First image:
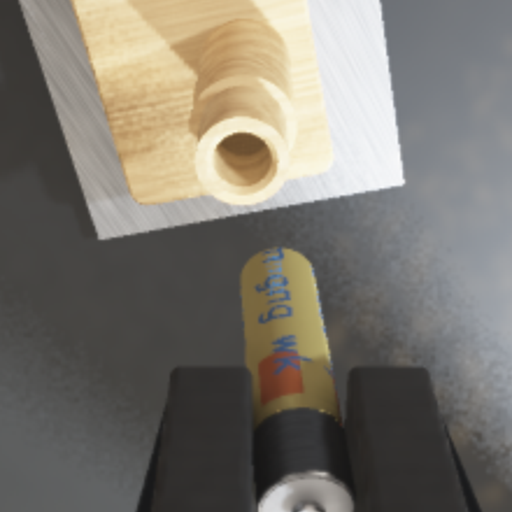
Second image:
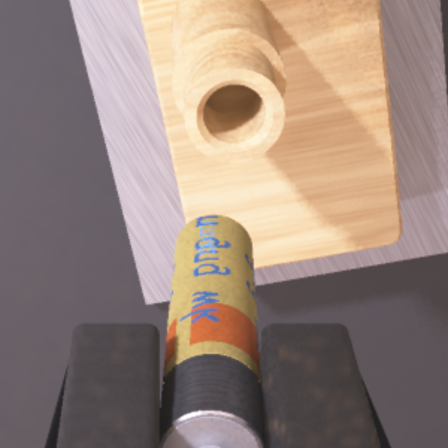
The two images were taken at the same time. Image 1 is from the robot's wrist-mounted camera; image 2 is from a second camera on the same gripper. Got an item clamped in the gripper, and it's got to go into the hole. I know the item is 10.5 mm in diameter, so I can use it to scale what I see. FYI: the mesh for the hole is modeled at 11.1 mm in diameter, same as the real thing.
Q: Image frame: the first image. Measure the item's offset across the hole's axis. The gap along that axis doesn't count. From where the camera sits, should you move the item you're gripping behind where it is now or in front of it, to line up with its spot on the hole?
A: Behind
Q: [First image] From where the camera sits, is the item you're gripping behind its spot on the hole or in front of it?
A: In front
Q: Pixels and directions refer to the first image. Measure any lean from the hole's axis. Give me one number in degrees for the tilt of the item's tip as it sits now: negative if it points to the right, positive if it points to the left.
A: +3°
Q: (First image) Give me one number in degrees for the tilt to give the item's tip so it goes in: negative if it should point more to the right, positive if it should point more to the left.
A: -3°
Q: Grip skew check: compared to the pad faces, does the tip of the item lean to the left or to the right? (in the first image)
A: left
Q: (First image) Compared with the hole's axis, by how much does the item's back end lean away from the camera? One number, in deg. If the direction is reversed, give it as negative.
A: 2
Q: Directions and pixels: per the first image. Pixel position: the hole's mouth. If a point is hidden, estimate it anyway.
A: [242, 162]
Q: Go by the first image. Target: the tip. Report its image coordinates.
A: [277, 278]
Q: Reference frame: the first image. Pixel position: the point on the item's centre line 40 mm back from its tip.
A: [303, 483]
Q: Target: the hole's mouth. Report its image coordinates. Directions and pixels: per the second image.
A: [234, 116]
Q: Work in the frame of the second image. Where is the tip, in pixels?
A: [213, 248]
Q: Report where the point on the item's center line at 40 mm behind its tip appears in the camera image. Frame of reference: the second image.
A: [211, 432]
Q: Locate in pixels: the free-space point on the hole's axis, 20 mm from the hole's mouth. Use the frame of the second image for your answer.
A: [242, 163]
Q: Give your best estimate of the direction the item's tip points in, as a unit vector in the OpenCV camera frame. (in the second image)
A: [0.05, -0.44, 0.89]
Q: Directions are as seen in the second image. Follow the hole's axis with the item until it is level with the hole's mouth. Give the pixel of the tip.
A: [202, 126]
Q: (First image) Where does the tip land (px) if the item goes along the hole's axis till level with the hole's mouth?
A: [272, 152]
